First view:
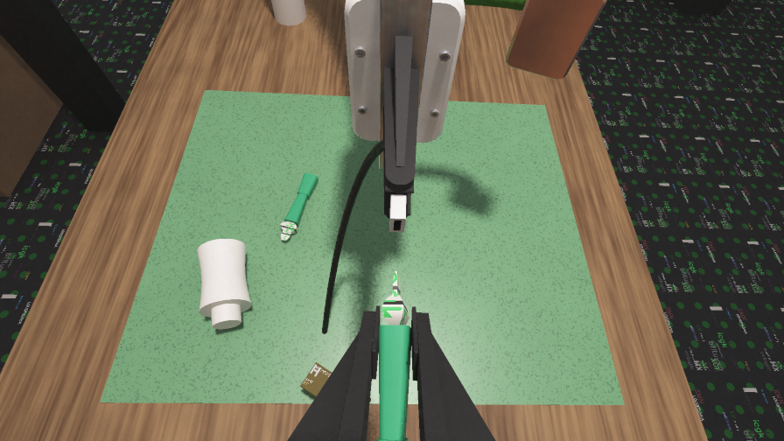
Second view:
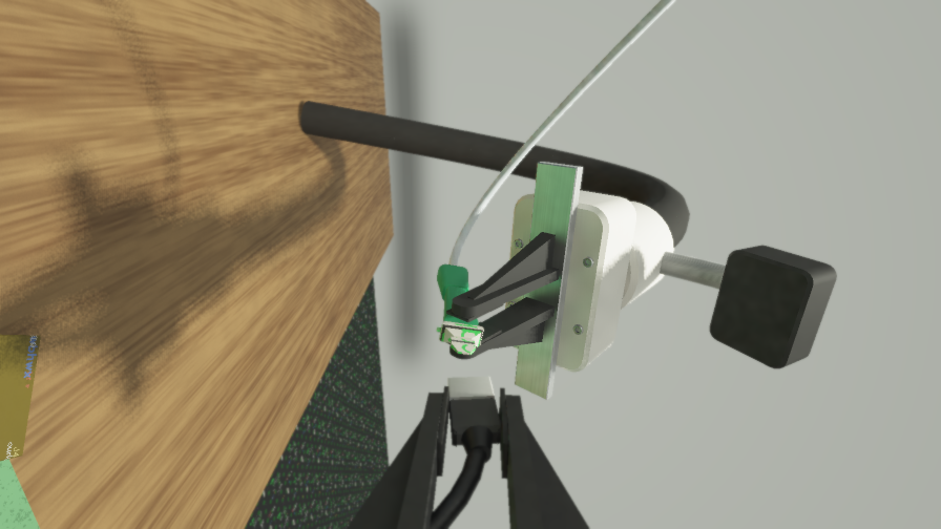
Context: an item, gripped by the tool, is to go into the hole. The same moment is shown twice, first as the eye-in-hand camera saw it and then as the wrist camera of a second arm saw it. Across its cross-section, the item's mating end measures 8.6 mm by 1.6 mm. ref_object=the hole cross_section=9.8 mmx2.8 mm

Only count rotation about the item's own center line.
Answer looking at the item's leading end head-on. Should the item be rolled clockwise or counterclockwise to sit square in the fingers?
Counterclockwise

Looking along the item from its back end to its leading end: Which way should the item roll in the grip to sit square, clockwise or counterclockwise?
Clockwise
